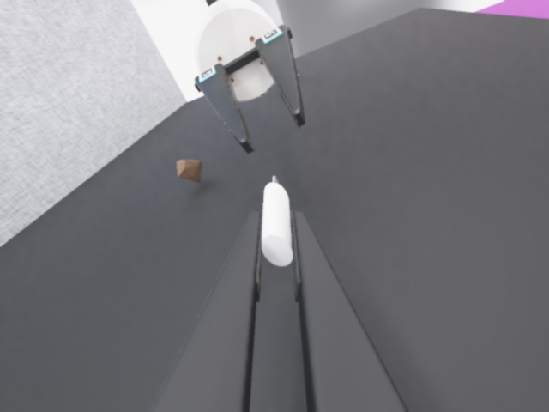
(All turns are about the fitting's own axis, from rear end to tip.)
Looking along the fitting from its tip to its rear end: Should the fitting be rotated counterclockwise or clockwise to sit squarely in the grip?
Counterclockwise

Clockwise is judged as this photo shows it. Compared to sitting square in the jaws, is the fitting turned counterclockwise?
Yes

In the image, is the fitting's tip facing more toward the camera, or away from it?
Away

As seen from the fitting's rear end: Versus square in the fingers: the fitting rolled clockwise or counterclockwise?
Counterclockwise

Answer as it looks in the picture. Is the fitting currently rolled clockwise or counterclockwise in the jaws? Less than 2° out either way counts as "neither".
Counterclockwise
